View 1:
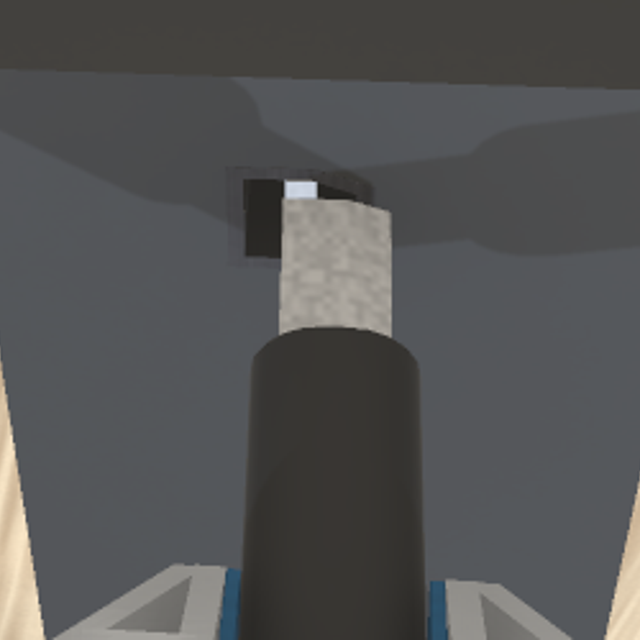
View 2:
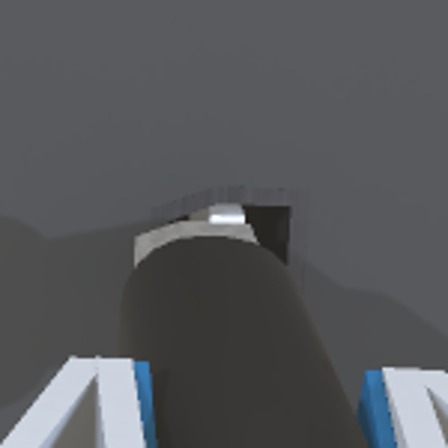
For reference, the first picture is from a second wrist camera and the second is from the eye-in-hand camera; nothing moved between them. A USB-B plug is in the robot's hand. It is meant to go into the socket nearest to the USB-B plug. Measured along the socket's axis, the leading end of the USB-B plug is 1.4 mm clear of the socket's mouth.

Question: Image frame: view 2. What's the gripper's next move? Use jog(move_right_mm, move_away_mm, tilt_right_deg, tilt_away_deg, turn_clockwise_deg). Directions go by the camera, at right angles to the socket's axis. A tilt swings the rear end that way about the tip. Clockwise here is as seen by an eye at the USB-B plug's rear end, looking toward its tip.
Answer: jog(2.6, 0.4, 0, 3, 0)
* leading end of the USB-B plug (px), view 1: (336, 232)
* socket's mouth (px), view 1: (300, 220)
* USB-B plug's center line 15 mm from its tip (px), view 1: (334, 421)
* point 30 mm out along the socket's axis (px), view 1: (283, 614)
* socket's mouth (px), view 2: (226, 266)
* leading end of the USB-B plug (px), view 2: (189, 279)
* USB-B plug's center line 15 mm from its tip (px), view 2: (213, 359)
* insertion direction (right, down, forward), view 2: [0.04, -0.19, 0.98]
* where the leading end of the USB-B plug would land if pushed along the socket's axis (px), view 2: (187, 272)
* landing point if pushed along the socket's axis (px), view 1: (336, 217)
